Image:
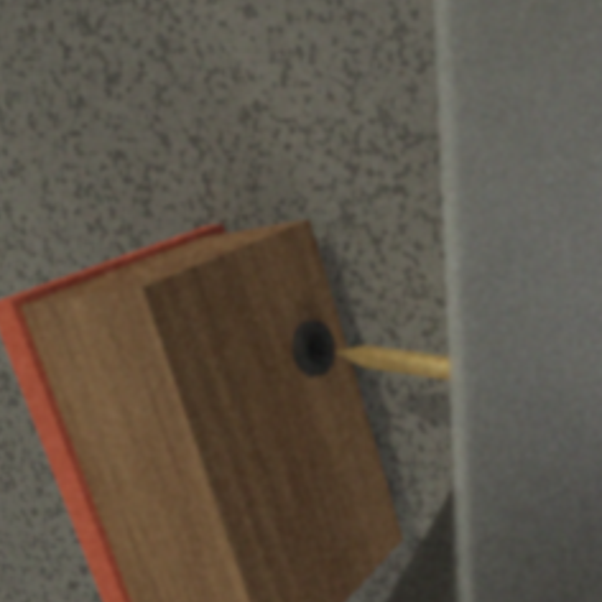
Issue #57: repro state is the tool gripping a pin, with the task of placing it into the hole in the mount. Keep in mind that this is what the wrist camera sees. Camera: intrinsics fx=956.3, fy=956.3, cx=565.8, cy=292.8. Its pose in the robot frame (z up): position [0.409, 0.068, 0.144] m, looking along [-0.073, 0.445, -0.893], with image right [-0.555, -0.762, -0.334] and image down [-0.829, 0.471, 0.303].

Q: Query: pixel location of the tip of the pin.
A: (337, 352)
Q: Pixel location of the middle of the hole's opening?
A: (318, 348)
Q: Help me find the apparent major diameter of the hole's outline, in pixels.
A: 37 px
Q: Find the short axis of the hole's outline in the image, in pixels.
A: 23 px
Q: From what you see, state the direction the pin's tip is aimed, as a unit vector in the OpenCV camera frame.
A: [-0.94, -0.11, 0.31]
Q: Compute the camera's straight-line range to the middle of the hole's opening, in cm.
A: 16.8 cm
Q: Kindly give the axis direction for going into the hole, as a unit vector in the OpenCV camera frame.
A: [-0.92, 0.11, 0.38]
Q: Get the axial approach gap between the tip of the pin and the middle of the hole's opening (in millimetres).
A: 2.5 mm
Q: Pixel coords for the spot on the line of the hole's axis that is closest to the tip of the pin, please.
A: (330, 346)
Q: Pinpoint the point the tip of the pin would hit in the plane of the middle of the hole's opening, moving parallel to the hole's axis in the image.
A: (325, 353)
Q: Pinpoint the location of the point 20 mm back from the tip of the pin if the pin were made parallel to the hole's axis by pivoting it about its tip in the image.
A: (438, 341)
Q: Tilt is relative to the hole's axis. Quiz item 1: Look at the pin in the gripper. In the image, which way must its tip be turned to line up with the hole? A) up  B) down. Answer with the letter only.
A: B
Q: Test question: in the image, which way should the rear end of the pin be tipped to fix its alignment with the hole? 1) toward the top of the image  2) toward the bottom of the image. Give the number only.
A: 1
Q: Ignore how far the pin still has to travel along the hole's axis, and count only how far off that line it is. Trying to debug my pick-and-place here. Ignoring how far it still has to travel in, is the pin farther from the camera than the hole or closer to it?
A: Farther
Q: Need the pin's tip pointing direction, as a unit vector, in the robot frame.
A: [0.59, 0.81, 0.00]
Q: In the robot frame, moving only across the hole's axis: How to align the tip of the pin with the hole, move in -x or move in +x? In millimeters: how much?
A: +x, 1.4 mm
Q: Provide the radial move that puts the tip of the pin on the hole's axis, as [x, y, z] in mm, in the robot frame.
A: [1.4, -0.6, 1.4]
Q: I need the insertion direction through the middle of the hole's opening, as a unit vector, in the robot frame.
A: [0.39, 0.92, 0.00]
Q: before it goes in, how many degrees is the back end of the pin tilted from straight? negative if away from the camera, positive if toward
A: -4.2°
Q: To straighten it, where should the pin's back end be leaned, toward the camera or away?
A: It should be leaned toward the camera.
